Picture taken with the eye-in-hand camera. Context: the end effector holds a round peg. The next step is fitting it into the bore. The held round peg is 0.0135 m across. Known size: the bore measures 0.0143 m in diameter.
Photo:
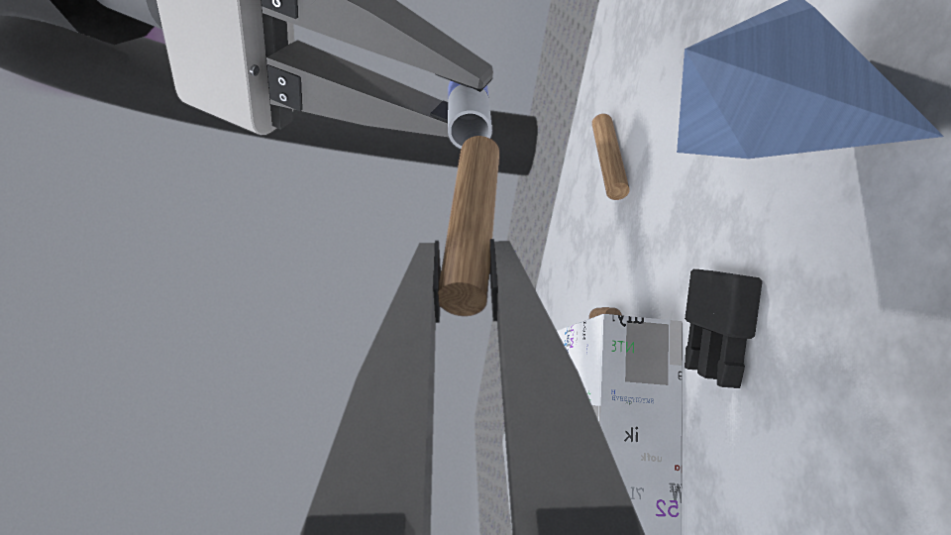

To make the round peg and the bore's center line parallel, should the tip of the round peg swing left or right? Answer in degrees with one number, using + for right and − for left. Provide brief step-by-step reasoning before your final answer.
Tip at (480,152)
50 mm back along its center line: (468,250)
If it were straight, that would be at (486,243)
The difference has a component of 18.6 px left
At about 3.48 px/mm, that's 18.6 / 3.48 = 5.3 mm
Its tail end leans asin(5.3 / 50) = 6° that way, so its tip points right
Answer: -6

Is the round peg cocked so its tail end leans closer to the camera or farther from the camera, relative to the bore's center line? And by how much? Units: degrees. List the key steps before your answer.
If it were straight, the round peg would be seen about 31° from end-on
It's seen about 34° from end-on
Its tail end leans 34 - 31 = 3° farther from the camera, so its tip points closer to the camera
Answer: 3° farther

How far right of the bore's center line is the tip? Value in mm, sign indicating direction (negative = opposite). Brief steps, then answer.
Tip at (480,152), bore at (469,130)
Gap along the axis ≈ 20.7 mm
Pushed straight in, it lands at (478,123)
Its miss has a component of 8.7 px right
Scale that way ≈ 2.65 px/mm
Offset = 8.7 / 2.65 = 3.3 mm
Answer: 3.3

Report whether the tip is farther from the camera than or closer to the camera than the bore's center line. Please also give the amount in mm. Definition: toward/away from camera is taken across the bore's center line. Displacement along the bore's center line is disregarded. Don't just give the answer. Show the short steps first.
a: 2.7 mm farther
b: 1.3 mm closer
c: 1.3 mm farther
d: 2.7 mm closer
Tip at (480,152), bore at (469,130)
Gap along the axis ≈ 20.7 mm
Pushed straight in, it lands at (478,123)
Its miss has a component of 6.5 px closer to the camera
Scale that way ≈ 2.4 px/mm
Offset = 6.5 / 2.4 = 2.7 mm
Answer: d
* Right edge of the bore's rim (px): (488,129)
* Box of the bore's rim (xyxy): [451, 113, 488, 147]
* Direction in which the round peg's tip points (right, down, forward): [0.08, -0.70, 0.71]
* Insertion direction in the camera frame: [-0.03, -0.67, 0.75]
